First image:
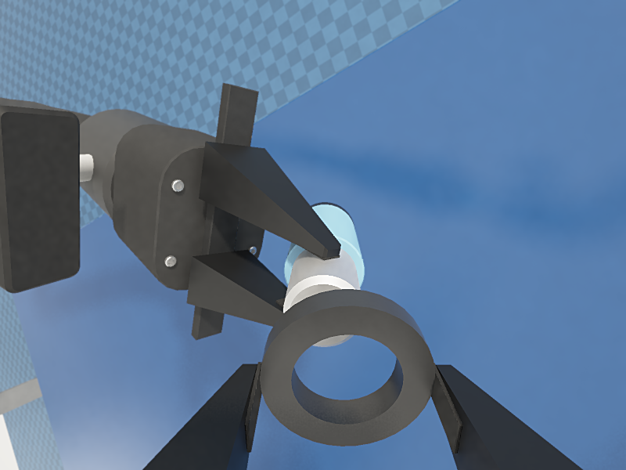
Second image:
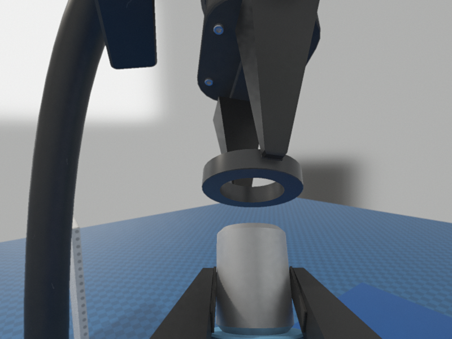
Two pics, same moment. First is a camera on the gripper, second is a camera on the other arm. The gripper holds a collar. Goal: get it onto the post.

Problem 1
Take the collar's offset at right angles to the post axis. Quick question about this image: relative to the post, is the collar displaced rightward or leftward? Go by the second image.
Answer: It's displaced rightward.
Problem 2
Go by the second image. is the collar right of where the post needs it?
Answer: yes
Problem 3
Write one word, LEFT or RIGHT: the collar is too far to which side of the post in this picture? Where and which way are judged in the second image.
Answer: RIGHT
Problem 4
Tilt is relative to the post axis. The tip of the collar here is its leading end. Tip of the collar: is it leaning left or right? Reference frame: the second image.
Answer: Left.
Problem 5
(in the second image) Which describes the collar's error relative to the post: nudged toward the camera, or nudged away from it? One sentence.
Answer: It's nudged away from the camera.
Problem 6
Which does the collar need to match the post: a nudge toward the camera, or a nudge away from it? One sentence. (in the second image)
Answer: It needs a nudge toward the camera.
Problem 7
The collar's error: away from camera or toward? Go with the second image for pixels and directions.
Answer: Away from the camera.
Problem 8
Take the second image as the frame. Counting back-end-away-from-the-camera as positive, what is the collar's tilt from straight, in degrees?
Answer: 2.4 degrees
